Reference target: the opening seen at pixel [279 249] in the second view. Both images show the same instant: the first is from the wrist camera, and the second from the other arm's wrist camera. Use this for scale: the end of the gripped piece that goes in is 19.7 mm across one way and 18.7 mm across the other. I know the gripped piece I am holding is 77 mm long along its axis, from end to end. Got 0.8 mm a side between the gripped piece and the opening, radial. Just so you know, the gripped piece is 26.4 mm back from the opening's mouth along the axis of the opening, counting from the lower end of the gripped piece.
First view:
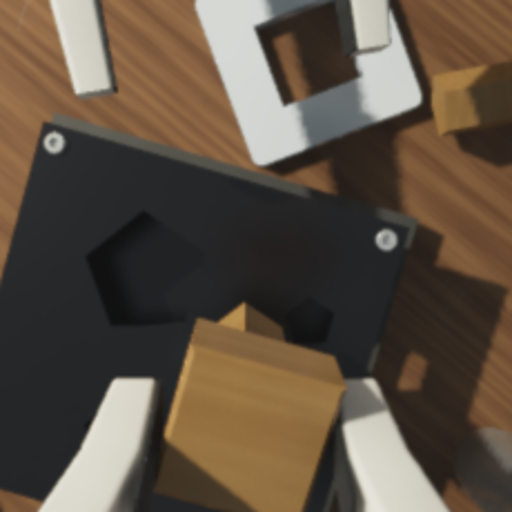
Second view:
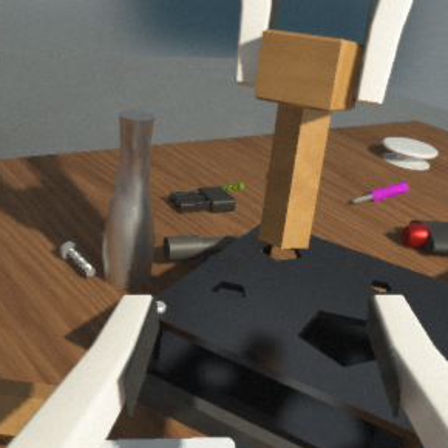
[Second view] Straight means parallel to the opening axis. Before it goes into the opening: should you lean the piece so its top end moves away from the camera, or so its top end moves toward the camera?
toward

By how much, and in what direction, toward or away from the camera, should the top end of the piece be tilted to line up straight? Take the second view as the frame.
8° toward the camera

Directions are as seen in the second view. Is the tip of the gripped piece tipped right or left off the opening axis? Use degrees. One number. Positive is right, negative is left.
2

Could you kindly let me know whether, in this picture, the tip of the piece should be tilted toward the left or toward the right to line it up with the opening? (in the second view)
The tip should be tilted toward the left.

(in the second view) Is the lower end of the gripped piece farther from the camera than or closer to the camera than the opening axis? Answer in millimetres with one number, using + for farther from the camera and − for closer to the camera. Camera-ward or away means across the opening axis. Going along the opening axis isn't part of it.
-45.1
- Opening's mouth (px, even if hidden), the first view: (263, 478)
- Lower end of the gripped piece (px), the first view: (245, 340)
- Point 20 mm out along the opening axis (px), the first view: (261, 496)
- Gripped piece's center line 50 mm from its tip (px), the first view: (246, 396)
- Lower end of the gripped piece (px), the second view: (283, 240)
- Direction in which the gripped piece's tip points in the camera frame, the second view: [-0.14, 0.94, 0.31]
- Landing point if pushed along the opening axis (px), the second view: (273, 297)
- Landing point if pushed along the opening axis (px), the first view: (249, 331)
